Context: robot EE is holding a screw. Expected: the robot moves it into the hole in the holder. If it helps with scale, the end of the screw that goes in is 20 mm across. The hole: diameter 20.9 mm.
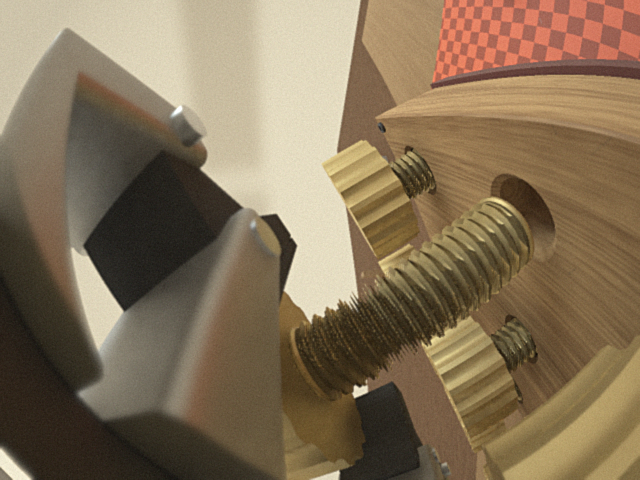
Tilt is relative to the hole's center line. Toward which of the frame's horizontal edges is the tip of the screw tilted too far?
Toward the top edge
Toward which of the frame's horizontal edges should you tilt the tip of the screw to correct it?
Toward the bottom edge
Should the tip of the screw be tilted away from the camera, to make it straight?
No
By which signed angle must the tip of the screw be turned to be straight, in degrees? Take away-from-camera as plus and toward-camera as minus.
-5°
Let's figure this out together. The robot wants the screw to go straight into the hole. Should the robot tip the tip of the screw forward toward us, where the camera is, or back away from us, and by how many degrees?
Forward toward us, 5 degrees.
